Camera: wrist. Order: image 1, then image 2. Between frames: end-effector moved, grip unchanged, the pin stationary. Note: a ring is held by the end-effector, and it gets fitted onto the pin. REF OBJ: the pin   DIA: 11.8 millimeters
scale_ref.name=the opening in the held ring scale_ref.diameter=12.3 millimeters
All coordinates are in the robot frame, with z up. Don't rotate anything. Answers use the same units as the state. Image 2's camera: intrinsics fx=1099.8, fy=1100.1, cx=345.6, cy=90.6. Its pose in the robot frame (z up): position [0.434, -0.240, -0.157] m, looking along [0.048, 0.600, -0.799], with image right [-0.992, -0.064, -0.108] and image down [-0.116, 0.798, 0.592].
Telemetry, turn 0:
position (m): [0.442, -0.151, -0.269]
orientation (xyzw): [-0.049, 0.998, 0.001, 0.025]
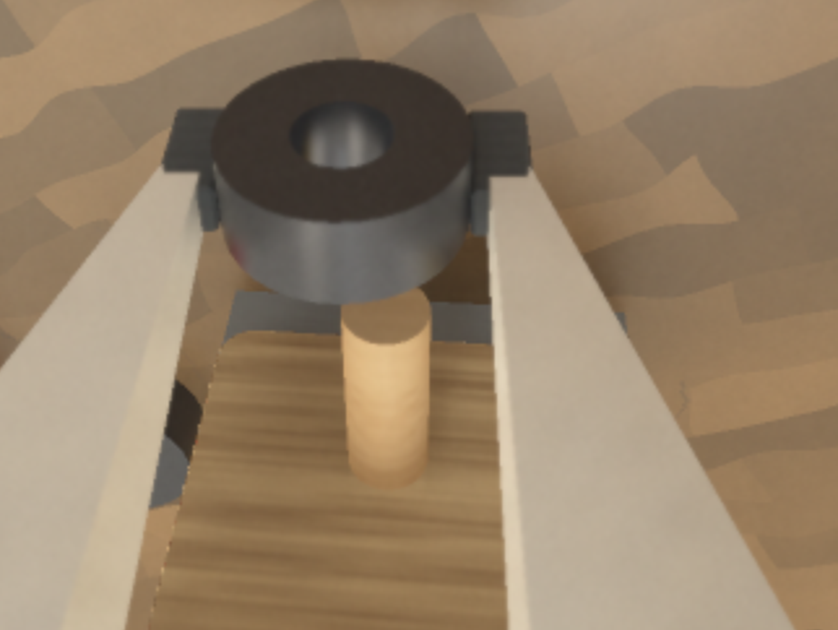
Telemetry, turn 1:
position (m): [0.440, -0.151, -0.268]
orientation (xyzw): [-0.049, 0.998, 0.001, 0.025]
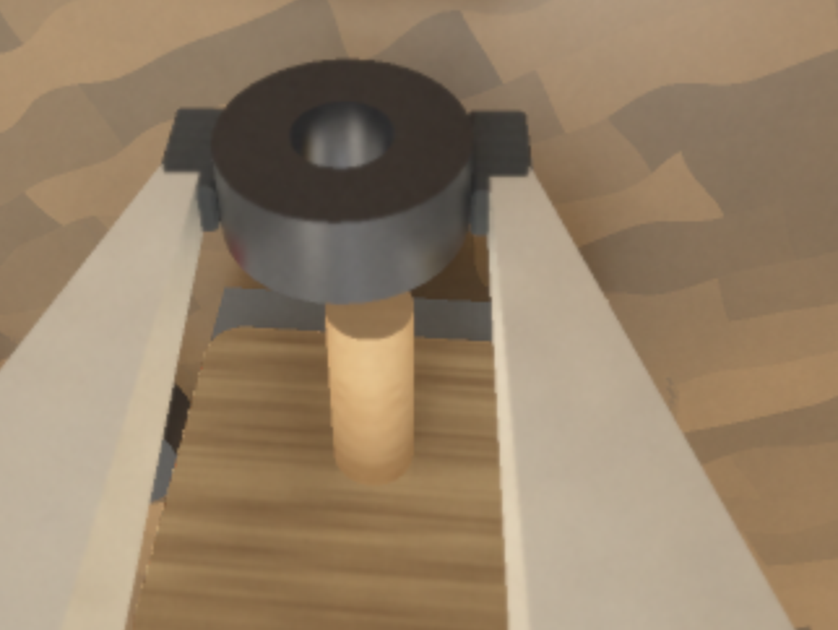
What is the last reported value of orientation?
[-0.049, 0.998, 0.001, 0.025]
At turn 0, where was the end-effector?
[0.442, -0.151, -0.269]
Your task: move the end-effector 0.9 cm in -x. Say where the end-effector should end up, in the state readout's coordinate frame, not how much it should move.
[0.431, -0.151, -0.268]
